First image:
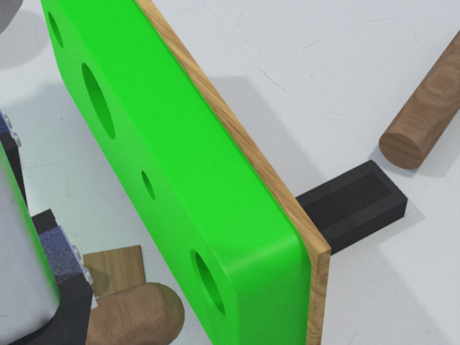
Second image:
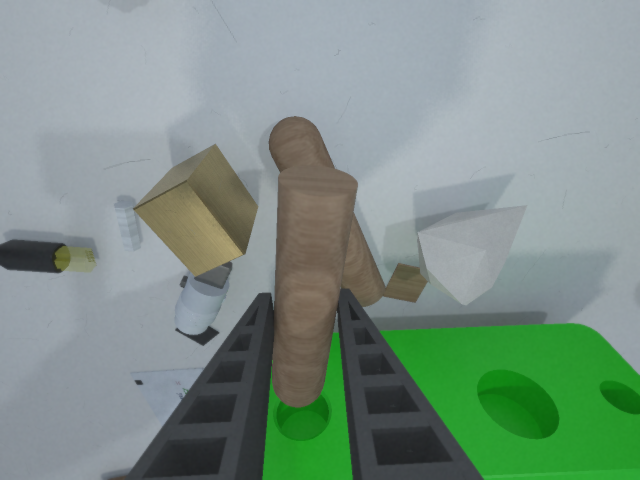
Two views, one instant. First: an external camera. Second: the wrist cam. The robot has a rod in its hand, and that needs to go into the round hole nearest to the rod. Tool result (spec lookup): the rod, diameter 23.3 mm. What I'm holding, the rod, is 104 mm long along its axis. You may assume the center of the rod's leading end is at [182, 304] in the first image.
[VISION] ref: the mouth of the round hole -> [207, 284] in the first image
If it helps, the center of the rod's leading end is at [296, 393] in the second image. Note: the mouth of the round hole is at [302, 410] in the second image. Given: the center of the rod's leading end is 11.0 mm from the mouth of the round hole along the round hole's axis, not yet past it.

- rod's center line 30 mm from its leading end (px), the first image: [99, 333]
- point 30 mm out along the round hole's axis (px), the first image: [129, 321]
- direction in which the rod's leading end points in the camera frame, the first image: [0.93, -0.30, 0.20]
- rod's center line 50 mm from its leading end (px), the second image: [304, 314]
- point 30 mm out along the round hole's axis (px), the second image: [298, 370]
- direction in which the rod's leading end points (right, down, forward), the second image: [-0.10, 0.84, 0.53]
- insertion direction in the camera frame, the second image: [0.02, 0.84, 0.54]
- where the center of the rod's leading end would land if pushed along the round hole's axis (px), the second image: [298, 406]
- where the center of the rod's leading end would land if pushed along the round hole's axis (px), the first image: [210, 291]
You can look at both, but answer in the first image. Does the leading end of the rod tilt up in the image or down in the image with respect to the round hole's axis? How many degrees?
down, 6 degrees
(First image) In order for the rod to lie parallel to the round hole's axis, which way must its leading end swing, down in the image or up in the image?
up
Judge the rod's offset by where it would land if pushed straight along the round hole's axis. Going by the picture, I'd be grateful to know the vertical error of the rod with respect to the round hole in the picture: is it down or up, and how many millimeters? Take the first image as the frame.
Down, 2.7 mm
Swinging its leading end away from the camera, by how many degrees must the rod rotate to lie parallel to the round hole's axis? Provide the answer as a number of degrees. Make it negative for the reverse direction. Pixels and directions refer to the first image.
4
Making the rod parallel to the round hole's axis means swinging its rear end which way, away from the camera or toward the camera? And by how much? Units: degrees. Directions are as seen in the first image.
toward, 4 degrees
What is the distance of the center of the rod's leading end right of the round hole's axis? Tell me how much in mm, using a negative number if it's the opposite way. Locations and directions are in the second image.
-1.8
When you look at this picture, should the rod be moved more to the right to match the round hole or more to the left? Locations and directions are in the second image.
right
